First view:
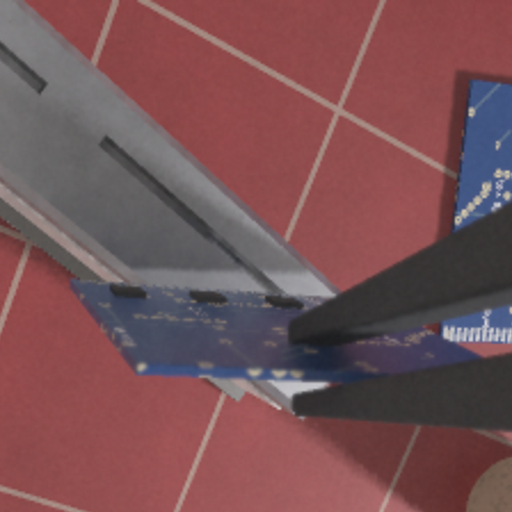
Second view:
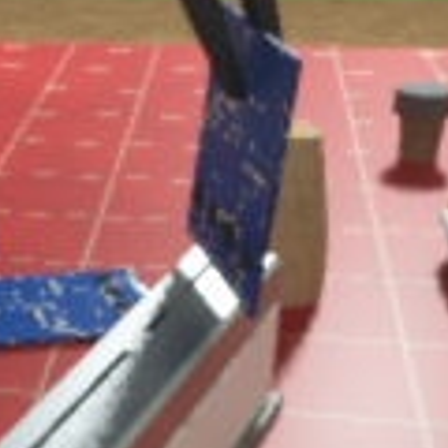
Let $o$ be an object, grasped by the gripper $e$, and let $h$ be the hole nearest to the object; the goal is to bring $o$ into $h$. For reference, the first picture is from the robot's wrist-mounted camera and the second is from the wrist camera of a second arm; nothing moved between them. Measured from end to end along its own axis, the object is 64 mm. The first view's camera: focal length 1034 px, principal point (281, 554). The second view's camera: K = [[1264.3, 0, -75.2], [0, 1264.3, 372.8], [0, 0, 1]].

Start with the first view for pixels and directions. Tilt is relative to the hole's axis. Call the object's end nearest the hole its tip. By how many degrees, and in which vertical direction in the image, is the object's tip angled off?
4° up

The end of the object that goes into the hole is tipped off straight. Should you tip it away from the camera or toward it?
toward

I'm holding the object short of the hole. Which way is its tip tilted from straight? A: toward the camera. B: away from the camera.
B

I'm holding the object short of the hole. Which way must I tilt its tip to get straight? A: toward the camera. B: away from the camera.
A

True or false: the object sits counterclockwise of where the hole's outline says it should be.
True.

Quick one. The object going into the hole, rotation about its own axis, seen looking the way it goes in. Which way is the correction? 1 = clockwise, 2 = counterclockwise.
1

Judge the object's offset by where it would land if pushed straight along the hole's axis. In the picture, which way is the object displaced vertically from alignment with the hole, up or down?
Down
